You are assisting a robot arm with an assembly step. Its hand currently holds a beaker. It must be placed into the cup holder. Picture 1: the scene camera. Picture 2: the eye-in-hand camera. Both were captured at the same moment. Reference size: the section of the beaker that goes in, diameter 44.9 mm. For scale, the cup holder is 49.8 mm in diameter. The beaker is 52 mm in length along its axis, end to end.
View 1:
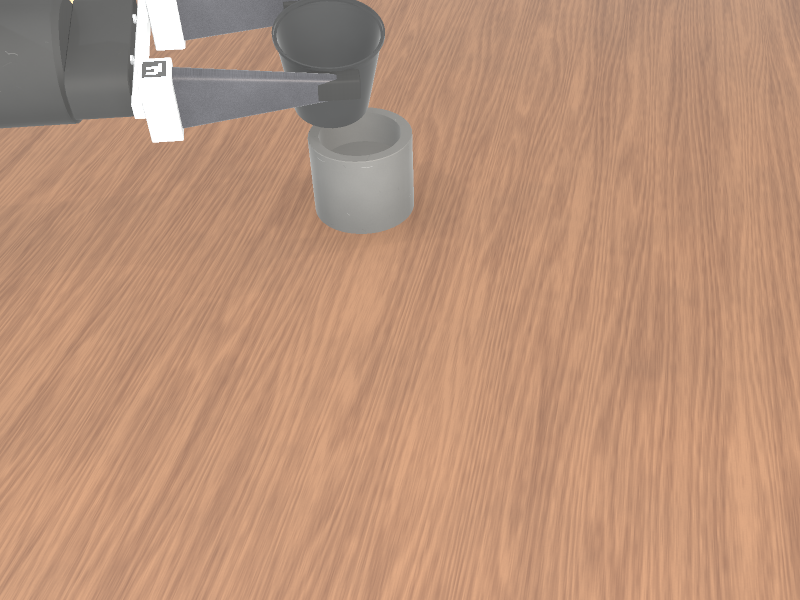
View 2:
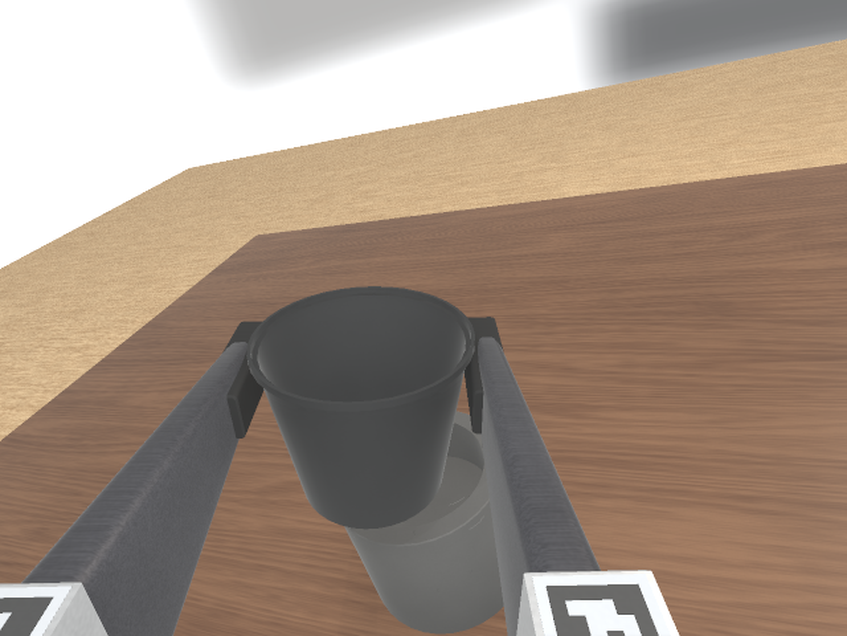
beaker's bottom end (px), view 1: [331, 101]
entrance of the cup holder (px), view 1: [359, 133]
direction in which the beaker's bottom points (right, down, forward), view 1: [-0.03, 0.58, 0.81]
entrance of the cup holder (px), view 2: [416, 468]
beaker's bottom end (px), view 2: [373, 472]
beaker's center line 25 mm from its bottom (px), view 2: [368, 411]
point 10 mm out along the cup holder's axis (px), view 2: [409, 448]
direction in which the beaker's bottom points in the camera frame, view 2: [0.01, 0.88, 0.48]
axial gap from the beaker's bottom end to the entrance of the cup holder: 17.5 mm
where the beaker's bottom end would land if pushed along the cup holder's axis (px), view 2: [388, 507]
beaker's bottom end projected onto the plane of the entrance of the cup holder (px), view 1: [333, 127]

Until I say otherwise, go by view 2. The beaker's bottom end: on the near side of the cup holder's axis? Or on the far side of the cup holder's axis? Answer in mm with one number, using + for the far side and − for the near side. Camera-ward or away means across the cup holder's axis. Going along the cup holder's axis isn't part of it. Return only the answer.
-11.5

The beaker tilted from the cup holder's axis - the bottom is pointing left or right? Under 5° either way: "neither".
left

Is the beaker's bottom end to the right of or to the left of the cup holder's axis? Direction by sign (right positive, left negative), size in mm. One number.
-14.1

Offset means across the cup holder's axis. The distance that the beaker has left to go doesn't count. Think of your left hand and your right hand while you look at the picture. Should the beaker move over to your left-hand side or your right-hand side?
It should move over to the right-hand side.

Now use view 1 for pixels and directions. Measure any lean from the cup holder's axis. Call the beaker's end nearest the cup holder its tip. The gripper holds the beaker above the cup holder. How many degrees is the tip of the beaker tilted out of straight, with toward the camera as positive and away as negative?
-13.5°

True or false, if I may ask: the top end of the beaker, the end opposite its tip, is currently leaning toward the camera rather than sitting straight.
True

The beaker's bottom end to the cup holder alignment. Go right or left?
right

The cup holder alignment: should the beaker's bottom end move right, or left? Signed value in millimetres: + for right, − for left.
15.5
